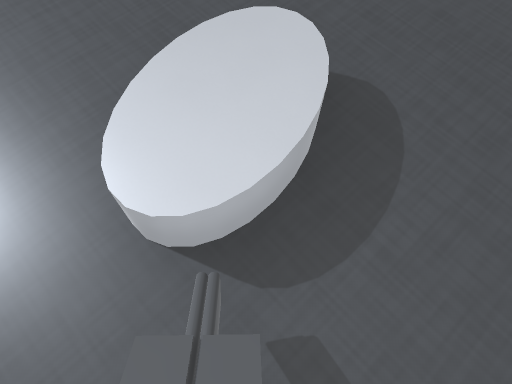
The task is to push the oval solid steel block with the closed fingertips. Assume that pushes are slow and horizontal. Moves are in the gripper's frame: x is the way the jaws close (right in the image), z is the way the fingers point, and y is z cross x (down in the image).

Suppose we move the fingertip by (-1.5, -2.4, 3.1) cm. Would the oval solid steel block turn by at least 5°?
Yes
